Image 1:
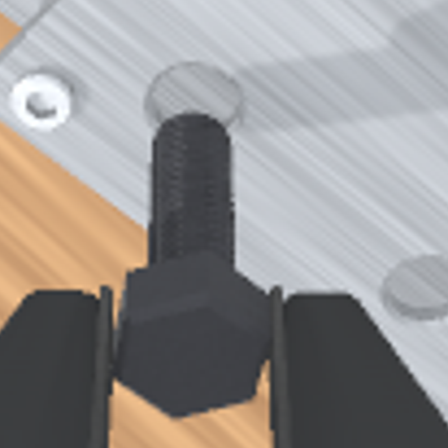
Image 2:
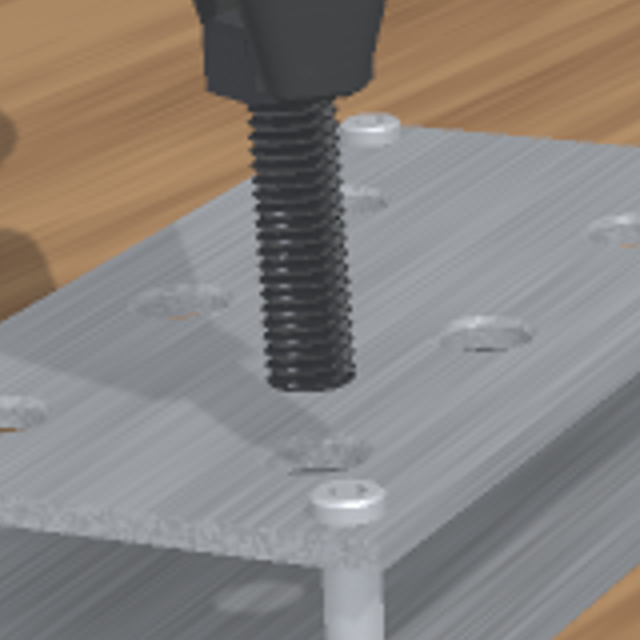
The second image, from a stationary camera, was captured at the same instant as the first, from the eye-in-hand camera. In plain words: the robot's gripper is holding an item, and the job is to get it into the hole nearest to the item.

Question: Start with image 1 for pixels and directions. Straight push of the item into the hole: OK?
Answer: No. Tilt the item's tail end 2° to the left, pivoting on its tip. Then push it straight in.
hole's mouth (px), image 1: x=195, y=107
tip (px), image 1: x=192, y=144
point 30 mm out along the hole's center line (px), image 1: x=179, y=293
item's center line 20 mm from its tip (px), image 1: x=191, y=270
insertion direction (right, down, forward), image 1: [0.05, -0.66, 0.75]
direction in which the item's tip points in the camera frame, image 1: [0.01, -0.65, 0.76]
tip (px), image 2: x=311, y=380
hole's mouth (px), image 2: x=315, y=453
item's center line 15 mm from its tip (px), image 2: x=299, y=214
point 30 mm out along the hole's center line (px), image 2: x=297, y=124
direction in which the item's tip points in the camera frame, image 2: [0.05, 0.97, 0.26]
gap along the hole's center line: 0.7 cm
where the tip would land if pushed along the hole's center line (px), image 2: x=315, y=453
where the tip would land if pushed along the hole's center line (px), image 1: x=195, y=107
